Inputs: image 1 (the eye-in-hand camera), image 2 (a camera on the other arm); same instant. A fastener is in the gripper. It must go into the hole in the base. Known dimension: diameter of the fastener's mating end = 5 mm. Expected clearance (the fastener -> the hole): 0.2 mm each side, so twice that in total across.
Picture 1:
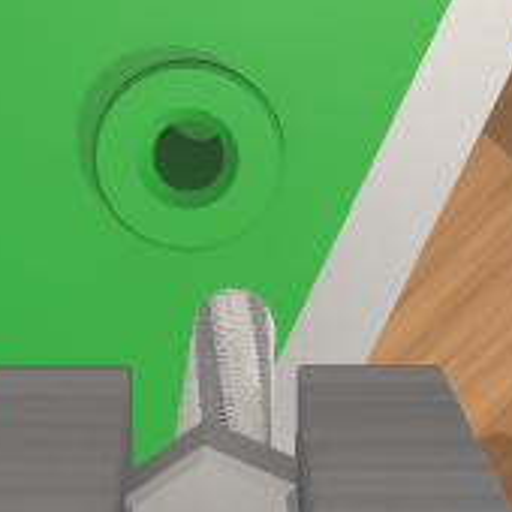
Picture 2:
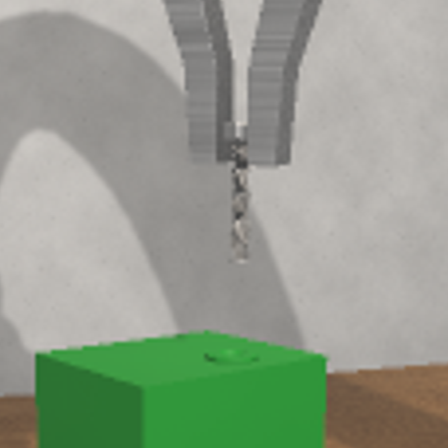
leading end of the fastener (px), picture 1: (234, 326)
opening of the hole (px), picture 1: (187, 159)
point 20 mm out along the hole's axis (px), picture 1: (170, 223)
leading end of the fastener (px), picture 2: (239, 261)
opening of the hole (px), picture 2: (232, 352)
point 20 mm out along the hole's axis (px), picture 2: (233, 275)
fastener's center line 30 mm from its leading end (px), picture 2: (241, 138)
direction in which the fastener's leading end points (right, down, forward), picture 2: [-0.01, 0.99, 0.14]
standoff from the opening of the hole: 24 mm
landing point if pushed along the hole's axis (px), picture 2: (238, 358)
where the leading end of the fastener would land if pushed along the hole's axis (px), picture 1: (243, 232)

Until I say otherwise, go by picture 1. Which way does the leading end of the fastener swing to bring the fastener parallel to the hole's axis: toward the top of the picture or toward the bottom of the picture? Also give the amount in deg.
0 degrees

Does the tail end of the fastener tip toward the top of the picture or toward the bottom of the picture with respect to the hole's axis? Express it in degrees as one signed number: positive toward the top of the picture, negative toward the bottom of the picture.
0

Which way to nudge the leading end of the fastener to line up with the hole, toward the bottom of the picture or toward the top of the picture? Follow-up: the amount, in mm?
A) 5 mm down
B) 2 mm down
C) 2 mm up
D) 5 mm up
D

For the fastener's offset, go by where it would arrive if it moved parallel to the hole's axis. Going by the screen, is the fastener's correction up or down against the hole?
The correction is up on the screen.

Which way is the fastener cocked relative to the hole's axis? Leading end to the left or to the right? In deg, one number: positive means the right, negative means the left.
0

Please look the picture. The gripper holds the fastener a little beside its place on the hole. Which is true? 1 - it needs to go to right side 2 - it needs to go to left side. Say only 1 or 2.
2

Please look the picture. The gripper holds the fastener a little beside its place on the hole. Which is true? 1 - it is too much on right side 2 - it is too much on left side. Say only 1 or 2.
1

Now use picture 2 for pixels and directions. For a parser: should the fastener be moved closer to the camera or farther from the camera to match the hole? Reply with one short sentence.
It should be moved farther from the camera.

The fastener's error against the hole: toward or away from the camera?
Toward
